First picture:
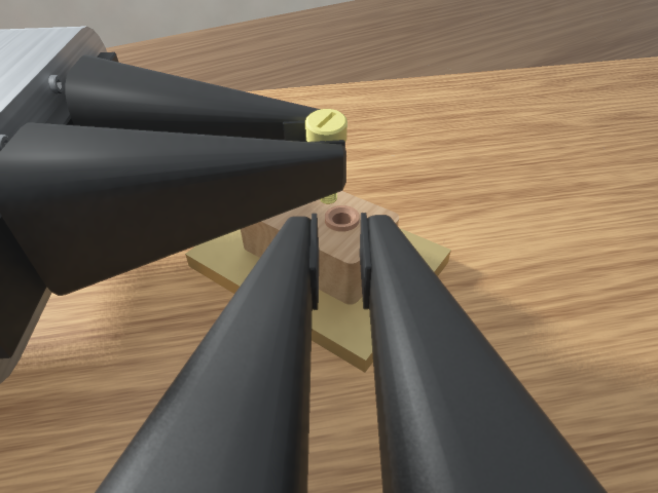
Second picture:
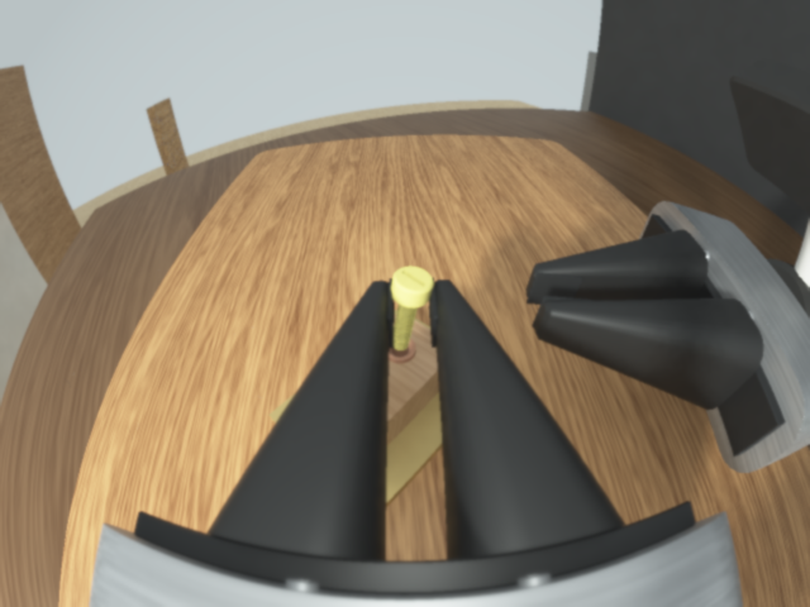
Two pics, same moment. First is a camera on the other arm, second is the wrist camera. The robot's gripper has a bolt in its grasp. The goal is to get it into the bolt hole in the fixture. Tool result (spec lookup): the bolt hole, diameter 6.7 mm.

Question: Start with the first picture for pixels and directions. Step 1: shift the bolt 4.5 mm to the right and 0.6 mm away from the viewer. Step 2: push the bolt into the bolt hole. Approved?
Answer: Not yet. Tilt the bolt's back end 9° away from the viewer, pivoting on its leading end. Then make that move, and slide it straight in.
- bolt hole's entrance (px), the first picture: [342, 215]
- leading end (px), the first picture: [328, 198]
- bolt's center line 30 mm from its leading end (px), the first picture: [326, 120]
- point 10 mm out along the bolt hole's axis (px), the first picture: [342, 191]
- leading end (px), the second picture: [400, 344]
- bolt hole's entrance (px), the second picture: [400, 347]
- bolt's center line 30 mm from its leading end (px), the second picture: [413, 278]
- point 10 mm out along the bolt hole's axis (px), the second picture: [399, 330]
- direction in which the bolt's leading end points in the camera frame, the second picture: [-0.14, 0.69, 0.71]
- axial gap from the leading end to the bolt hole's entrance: 7.9 mm
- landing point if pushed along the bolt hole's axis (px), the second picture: [400, 357]
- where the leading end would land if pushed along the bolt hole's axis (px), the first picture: [328, 217]
